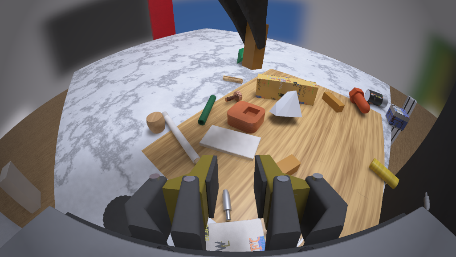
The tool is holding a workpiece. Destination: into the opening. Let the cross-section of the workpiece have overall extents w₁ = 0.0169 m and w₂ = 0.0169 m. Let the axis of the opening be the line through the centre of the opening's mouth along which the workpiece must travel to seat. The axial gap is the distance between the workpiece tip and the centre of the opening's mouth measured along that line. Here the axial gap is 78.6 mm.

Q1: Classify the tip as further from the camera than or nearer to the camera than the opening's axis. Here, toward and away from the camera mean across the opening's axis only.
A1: nearer
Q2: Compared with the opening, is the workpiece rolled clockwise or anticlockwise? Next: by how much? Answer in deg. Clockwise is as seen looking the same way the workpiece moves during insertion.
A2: Can't tell exactly from this view: probably between 44° clockwise and 11° clockwise. I'd look again from closer, or from another side.
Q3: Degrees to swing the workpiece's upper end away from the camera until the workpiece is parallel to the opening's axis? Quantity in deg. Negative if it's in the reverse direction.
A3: -4
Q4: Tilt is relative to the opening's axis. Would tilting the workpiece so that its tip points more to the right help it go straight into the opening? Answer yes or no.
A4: yes
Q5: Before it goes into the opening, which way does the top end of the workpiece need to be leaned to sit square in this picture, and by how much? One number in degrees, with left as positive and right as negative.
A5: 5°
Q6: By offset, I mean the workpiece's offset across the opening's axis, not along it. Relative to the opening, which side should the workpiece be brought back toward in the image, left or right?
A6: Right
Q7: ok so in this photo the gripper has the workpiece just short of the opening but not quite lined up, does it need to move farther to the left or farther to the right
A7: farther to the right
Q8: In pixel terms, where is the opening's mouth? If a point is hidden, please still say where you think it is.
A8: (251, 111)
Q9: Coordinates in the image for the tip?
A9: (251, 67)
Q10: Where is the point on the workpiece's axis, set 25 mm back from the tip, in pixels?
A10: (254, 47)
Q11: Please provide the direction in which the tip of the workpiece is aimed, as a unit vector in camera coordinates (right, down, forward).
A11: [-0.08, 0.79, 0.61]
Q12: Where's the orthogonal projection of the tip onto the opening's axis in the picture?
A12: (255, 62)
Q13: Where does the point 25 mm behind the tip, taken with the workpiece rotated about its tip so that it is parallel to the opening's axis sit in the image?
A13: (252, 47)
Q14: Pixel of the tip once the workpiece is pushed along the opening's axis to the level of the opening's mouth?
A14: (248, 119)
